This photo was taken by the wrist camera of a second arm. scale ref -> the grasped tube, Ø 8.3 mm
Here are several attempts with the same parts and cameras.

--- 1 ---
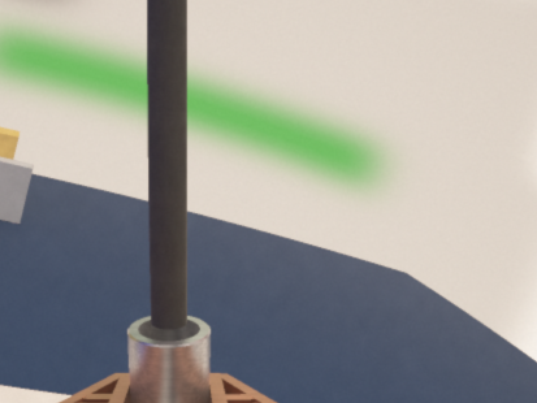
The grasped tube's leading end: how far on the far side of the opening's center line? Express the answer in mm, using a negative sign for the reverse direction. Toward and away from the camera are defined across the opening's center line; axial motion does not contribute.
0.0
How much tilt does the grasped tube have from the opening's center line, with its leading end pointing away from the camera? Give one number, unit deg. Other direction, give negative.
0
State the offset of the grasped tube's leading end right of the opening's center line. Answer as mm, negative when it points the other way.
0.0
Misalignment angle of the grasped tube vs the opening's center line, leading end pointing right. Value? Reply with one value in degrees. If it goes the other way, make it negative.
0

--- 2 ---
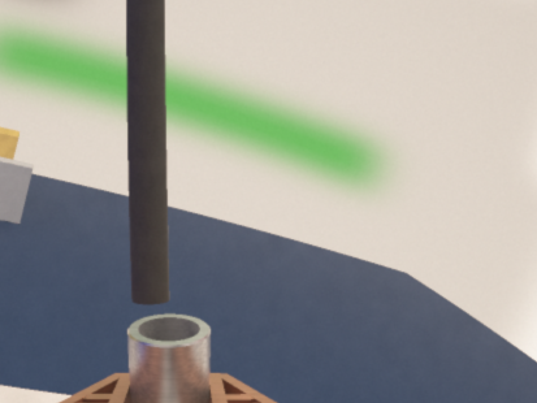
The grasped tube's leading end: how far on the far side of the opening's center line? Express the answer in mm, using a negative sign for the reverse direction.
-3.9
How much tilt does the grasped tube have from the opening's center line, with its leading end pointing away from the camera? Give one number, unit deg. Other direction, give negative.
-7
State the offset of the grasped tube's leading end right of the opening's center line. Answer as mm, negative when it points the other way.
-4.0
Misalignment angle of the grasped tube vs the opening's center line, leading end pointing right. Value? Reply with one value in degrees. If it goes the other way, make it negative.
0

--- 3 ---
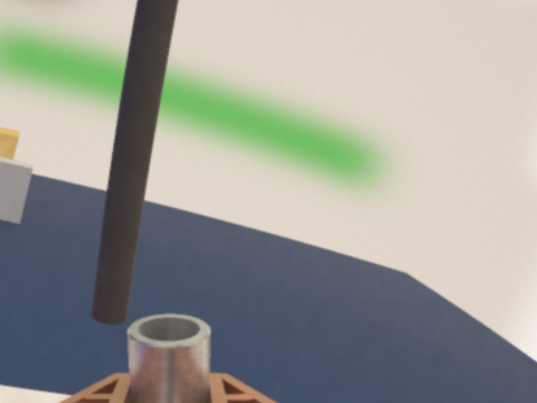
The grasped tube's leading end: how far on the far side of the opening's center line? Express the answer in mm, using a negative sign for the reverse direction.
+1.9
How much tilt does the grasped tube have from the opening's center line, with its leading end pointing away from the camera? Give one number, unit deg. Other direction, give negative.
+4
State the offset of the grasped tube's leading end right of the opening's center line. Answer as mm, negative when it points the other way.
-13.8
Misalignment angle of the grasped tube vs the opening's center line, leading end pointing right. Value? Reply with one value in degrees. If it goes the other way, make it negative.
-10
